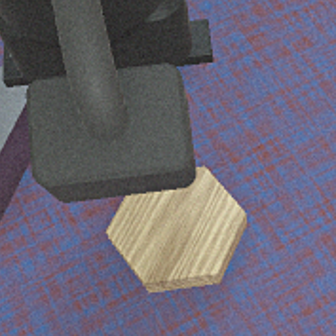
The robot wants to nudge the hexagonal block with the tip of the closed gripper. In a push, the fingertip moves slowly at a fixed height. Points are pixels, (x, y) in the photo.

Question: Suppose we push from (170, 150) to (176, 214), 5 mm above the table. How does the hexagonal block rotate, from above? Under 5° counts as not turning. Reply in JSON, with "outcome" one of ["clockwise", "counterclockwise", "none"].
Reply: {"outcome": "none"}
